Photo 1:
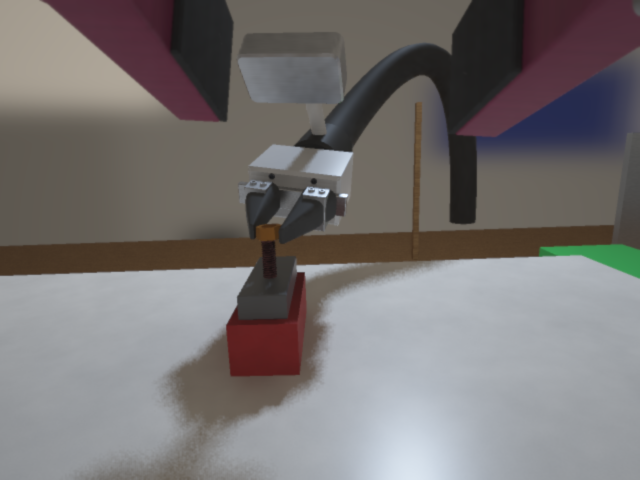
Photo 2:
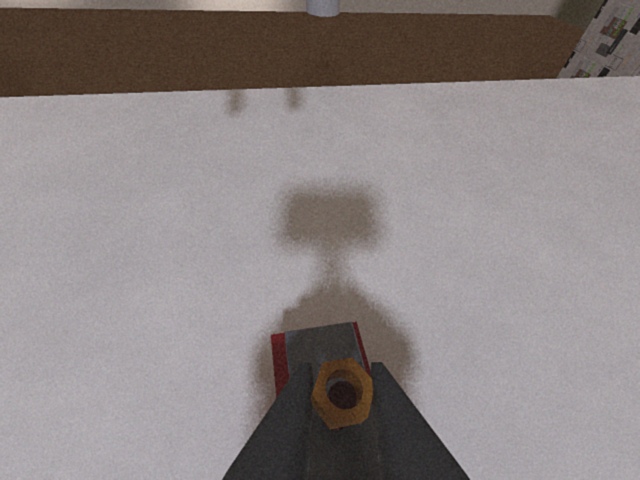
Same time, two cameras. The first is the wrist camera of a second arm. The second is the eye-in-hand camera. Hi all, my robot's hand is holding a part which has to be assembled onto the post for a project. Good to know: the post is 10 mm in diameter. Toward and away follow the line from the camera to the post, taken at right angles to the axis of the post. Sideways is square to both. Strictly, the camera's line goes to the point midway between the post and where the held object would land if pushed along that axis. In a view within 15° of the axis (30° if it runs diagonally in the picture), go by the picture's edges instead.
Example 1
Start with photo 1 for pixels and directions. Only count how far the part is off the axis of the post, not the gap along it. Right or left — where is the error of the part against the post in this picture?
Right
